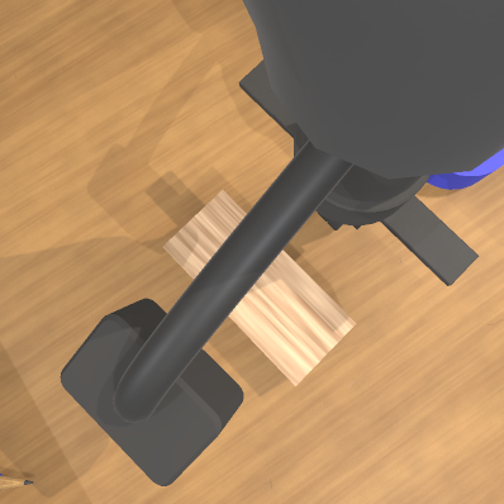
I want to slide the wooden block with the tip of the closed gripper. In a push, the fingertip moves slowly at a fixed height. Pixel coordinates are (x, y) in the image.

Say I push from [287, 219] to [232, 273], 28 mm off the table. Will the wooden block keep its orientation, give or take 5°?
No.
